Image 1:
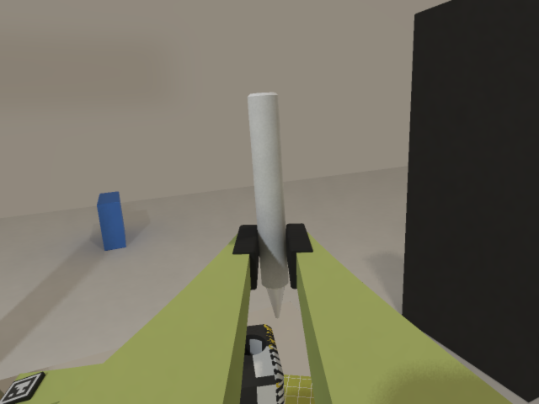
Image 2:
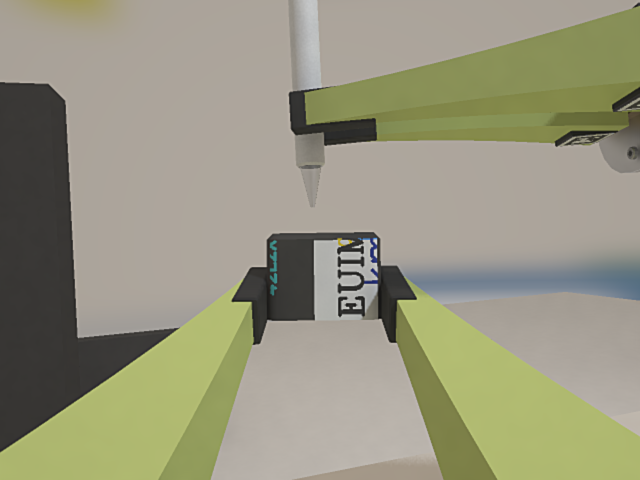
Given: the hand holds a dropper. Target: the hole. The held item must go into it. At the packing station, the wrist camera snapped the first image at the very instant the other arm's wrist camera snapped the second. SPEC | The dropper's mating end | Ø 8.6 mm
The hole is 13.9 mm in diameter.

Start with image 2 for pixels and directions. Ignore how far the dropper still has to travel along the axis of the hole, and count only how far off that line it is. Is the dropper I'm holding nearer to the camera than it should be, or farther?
It's farther than it should be.
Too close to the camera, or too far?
Too far.
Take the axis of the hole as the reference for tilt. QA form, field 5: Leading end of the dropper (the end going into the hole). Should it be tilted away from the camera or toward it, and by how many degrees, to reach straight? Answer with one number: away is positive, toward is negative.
-2°
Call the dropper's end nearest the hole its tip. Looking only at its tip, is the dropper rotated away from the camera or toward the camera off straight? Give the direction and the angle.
Away from the camera, 2°
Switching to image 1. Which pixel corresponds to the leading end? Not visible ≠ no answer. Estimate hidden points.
(277, 317)
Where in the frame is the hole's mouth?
(250, 344)
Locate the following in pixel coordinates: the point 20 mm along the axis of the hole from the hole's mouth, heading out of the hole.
(248, 304)
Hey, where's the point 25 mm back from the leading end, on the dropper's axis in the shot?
(273, 264)
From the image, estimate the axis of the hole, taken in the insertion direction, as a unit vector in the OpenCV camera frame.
[0.03, 0.96, 0.27]
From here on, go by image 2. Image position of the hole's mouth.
(315, 234)
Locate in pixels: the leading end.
(312, 207)
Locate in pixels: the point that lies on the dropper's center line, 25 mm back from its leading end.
(309, 144)
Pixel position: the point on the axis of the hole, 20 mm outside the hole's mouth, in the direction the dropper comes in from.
(314, 180)
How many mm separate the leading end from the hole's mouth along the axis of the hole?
11 mm
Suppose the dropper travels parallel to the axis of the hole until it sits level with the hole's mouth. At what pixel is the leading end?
(312, 236)
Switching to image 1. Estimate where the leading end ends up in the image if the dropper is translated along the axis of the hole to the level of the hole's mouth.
(278, 339)
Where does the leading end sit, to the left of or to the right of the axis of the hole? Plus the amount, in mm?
12 mm right
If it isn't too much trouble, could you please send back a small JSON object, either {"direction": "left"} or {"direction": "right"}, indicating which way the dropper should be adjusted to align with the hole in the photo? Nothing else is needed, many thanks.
{"direction": "left"}
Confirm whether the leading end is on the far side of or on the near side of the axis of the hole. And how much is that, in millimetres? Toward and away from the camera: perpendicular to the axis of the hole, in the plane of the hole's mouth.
2 mm to the far side
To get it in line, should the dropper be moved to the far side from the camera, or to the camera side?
To the camera side, 2 mm.
